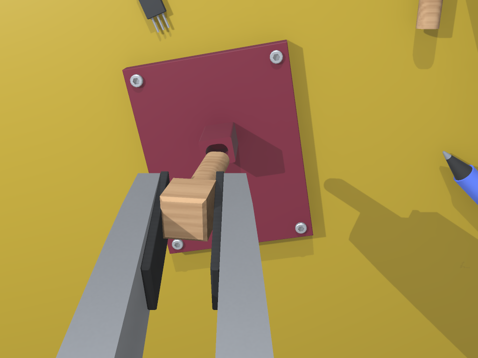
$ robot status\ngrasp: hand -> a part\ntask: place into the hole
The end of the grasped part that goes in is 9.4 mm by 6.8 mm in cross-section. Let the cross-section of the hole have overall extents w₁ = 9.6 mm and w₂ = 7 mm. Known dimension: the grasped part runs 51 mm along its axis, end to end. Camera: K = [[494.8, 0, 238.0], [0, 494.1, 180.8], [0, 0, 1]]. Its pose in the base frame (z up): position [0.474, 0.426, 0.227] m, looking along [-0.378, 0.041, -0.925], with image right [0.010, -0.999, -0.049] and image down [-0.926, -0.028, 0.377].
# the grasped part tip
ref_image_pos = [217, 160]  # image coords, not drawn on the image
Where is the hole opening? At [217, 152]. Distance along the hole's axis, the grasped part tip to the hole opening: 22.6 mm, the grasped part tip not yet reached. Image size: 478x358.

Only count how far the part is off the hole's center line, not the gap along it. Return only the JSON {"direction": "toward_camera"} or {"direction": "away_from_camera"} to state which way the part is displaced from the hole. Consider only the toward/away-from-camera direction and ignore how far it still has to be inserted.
{"direction": "toward_camera"}
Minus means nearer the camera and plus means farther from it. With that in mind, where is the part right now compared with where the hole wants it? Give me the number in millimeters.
-5 mm
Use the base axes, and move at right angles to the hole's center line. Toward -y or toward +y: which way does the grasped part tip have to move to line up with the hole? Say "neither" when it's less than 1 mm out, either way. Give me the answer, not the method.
+y
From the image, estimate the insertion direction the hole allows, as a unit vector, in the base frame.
[0.00, 0.00, -1.00]
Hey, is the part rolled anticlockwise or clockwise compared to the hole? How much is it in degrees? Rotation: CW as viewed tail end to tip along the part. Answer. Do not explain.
Clockwise, 10°
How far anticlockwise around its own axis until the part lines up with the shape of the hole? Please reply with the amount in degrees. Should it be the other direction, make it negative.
10
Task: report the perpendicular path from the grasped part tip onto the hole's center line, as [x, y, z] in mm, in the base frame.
[-4.5, 2.1, 0.0]
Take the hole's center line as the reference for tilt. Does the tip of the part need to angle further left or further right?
Further left
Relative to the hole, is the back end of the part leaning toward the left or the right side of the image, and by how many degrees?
Toward the left side, 5 degrees
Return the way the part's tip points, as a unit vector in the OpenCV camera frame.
[0.15, -0.37, 0.92]
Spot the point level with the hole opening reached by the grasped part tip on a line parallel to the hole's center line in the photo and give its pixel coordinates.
[222, 141]
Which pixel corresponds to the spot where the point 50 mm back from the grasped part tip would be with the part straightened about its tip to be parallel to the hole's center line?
[201, 221]
